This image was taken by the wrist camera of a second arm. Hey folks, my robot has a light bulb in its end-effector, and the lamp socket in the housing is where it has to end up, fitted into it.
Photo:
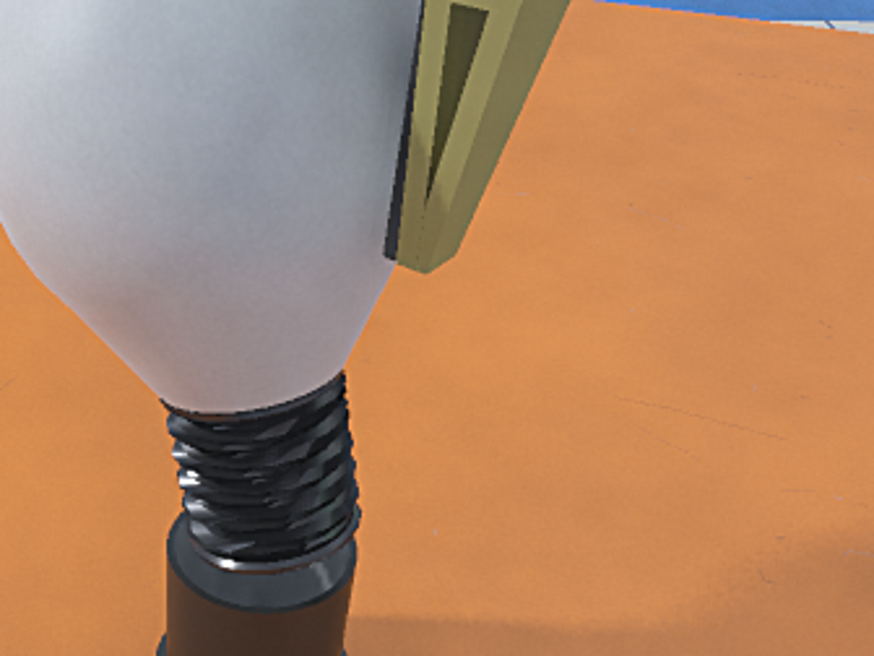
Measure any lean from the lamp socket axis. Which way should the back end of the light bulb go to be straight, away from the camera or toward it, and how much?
Toward the camera, 9.6 degrees.
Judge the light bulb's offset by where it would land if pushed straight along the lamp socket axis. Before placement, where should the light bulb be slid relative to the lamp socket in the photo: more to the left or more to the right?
It should be slid more to the left.
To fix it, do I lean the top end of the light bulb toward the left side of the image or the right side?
Right side
